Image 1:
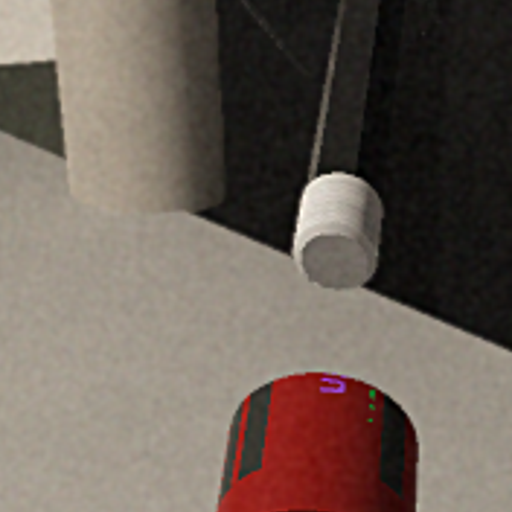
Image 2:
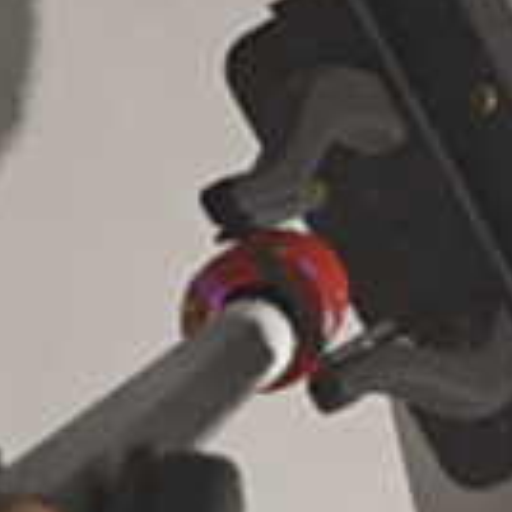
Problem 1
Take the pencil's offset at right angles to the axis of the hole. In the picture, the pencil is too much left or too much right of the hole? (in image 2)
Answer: Too much right
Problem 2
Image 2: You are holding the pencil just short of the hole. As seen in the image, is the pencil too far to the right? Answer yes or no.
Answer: Yes
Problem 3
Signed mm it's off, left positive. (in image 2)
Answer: -3 mm
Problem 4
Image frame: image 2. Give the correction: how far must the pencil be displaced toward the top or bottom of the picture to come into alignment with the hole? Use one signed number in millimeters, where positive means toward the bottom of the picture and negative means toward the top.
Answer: +2 mm
